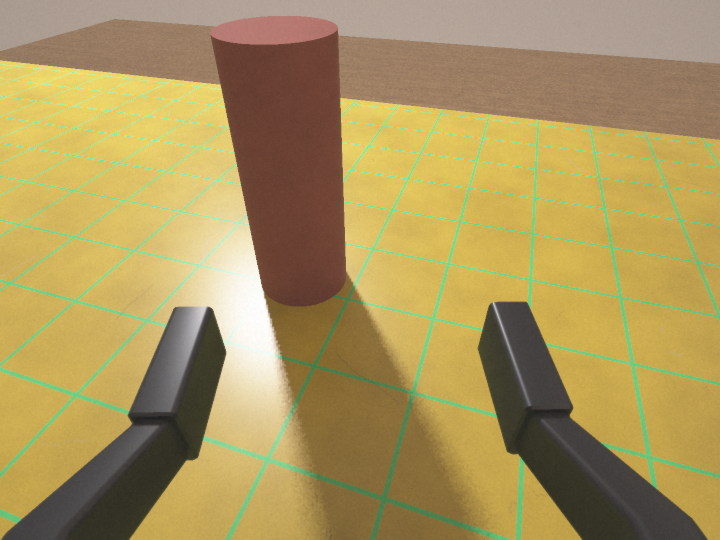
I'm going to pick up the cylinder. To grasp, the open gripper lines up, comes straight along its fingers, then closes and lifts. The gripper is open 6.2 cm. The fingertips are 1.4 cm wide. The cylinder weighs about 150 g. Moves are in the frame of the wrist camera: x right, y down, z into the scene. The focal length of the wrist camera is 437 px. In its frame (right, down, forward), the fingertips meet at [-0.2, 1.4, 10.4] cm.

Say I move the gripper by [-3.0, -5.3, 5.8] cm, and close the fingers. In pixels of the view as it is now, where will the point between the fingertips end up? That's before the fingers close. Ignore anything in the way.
[274, 164]

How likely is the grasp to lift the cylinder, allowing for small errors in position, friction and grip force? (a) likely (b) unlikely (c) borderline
b
